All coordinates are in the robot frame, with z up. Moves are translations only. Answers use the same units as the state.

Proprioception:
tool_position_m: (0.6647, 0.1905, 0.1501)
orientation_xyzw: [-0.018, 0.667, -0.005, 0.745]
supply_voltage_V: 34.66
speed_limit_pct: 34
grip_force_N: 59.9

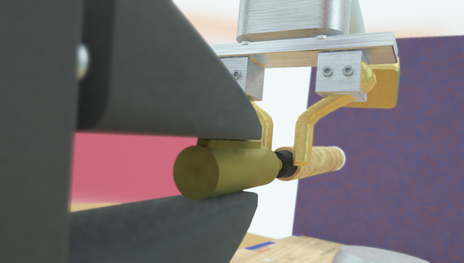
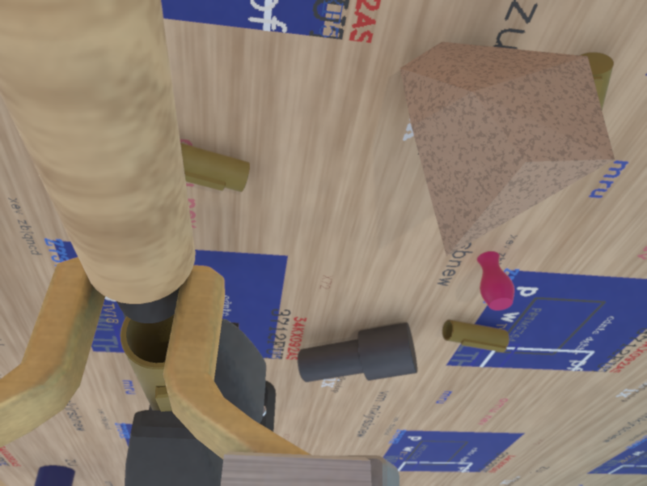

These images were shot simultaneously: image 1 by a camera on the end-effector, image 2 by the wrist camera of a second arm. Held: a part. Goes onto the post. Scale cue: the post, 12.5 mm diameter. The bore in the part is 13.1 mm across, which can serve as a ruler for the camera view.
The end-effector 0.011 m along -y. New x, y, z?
(0.6647, 0.1795, 0.1501)
